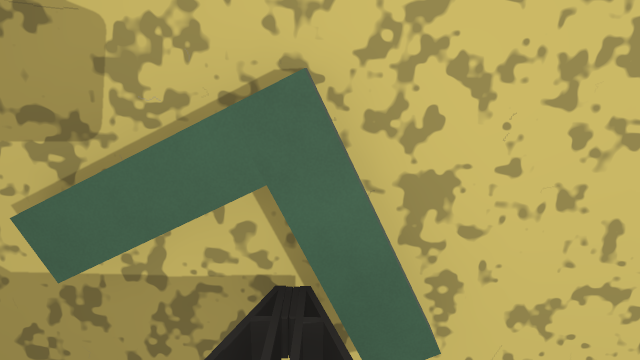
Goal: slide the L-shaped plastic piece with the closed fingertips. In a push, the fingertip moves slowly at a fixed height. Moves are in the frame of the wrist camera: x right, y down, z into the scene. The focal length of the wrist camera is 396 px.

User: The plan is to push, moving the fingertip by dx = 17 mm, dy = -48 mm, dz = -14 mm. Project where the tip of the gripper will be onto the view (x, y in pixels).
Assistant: [343, 164]

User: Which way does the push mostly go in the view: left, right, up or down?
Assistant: up

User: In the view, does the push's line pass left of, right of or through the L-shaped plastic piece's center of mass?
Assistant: Right of it

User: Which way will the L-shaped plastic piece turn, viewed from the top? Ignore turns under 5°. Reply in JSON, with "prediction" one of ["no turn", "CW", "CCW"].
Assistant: {"prediction": "CCW"}

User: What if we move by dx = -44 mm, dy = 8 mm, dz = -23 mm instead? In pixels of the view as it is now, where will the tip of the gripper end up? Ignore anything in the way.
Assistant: [134, 356]

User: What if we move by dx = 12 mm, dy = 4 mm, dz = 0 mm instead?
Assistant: [326, 315]
